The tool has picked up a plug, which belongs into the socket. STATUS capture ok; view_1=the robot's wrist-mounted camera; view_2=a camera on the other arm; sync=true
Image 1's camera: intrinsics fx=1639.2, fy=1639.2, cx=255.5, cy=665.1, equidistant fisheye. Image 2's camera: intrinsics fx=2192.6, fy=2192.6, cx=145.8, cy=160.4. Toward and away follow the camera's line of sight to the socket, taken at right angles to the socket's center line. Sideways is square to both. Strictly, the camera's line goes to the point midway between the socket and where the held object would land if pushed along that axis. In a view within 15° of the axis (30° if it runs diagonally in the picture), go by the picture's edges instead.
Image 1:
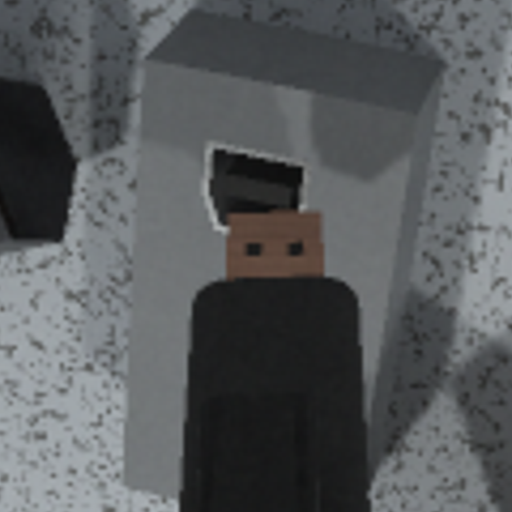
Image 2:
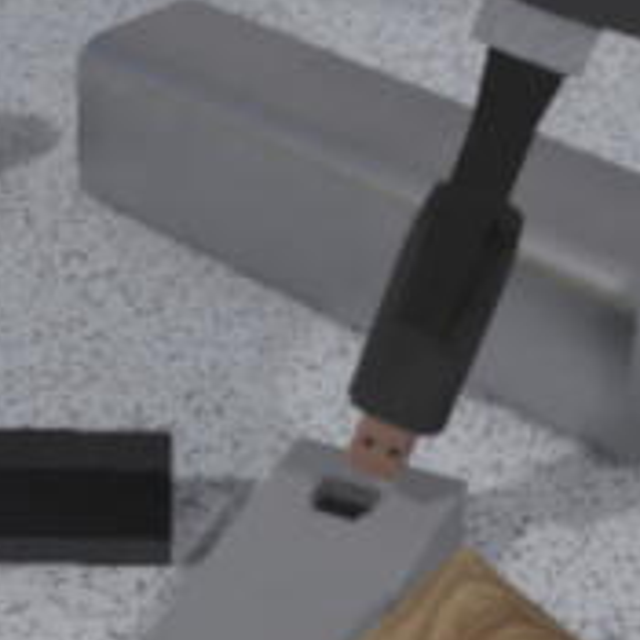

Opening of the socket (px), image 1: (254, 194)
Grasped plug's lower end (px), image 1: (277, 244)
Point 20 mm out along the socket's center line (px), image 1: (184, 301)
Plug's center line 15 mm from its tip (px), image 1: (276, 354)
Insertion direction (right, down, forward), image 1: [0.28, -0.66, 0.69]
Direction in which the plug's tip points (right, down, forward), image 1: [0.01, -0.77, 0.63]
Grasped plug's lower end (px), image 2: (376, 458)
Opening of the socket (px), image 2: (343, 499)
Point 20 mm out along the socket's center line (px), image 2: (348, 374)
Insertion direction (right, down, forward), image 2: [0.01, 0.89, 0.46]
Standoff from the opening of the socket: 8.0 mm
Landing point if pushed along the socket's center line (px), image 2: (374, 507)
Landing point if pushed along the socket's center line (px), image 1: (301, 204)
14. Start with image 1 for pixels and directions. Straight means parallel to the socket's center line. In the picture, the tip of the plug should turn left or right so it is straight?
right
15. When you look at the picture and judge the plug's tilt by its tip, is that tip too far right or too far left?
The tip is too far left.
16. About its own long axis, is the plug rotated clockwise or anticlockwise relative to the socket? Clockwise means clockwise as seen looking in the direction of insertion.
Anticlockwise
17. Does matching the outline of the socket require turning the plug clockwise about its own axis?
Yes
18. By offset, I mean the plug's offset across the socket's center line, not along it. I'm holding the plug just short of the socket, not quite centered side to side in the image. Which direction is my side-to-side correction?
Leftward.
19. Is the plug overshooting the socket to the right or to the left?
right
